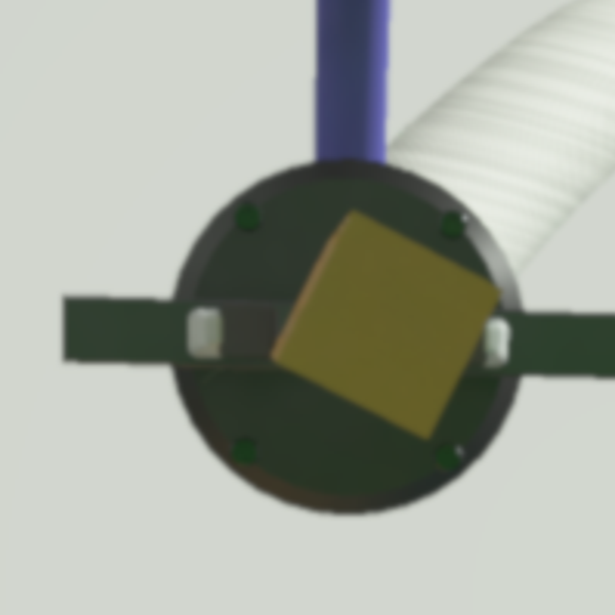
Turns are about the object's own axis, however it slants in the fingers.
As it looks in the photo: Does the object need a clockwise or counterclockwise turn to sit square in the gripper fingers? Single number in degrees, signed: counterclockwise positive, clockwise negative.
26
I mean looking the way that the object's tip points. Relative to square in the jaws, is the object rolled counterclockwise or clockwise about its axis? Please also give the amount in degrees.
26° counterclockwise
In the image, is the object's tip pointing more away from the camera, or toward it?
toward
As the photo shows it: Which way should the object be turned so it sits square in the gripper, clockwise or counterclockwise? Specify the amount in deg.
26° counterclockwise
